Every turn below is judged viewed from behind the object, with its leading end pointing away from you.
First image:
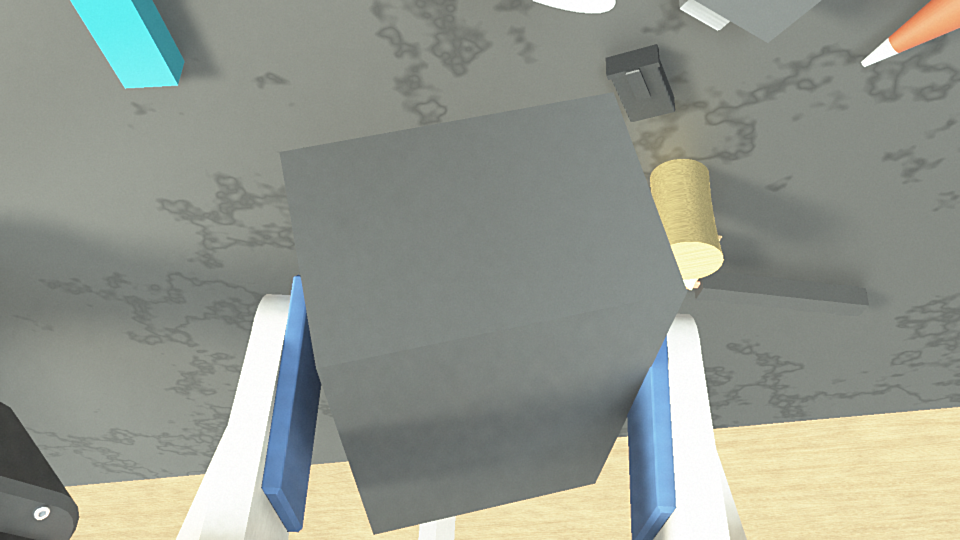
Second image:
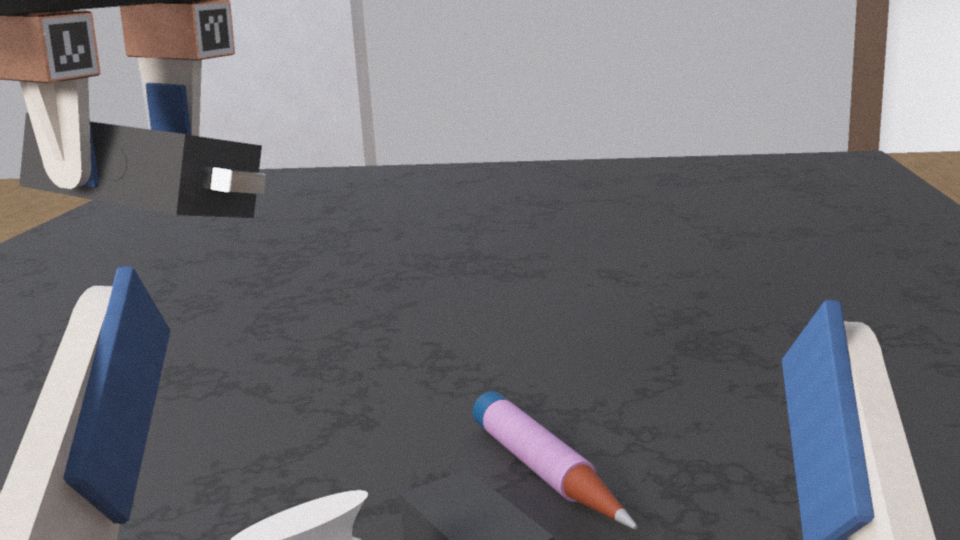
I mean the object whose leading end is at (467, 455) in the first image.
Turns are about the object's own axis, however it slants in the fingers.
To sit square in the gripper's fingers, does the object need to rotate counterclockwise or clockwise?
Clockwise
